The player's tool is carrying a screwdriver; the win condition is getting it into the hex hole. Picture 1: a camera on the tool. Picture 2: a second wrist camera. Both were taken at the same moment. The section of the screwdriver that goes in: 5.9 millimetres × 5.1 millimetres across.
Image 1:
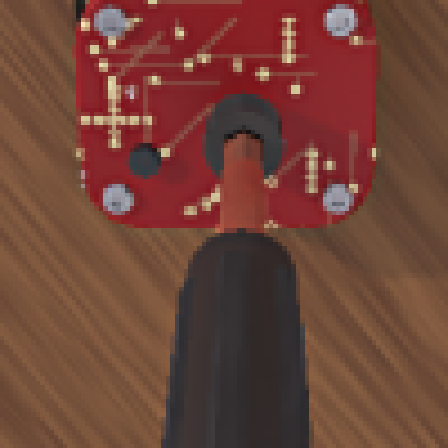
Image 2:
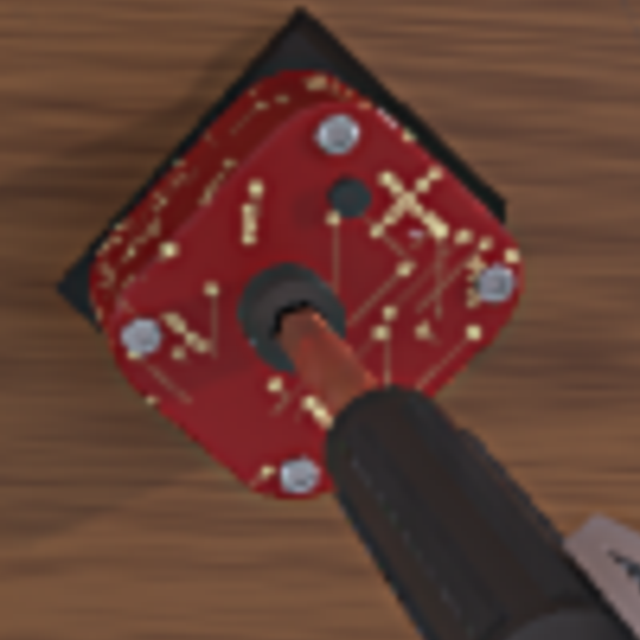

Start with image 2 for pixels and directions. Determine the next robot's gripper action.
It's lined up and straight, so slide it straight in.
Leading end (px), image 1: (243, 151)
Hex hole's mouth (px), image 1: (243, 149)
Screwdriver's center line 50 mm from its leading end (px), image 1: (240, 323)
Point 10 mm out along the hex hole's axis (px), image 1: (243, 176)
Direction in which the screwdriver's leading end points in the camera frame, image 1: [0.01, -0.32, 0.95]
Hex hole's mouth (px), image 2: (298, 327)
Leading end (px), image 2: (301, 331)
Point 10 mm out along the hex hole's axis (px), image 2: (317, 352)
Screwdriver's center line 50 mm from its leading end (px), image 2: (415, 483)
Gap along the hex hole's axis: 1 mm
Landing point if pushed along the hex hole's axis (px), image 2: (299, 327)
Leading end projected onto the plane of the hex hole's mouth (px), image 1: (243, 148)

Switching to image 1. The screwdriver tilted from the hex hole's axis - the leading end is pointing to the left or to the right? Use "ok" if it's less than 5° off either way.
ok
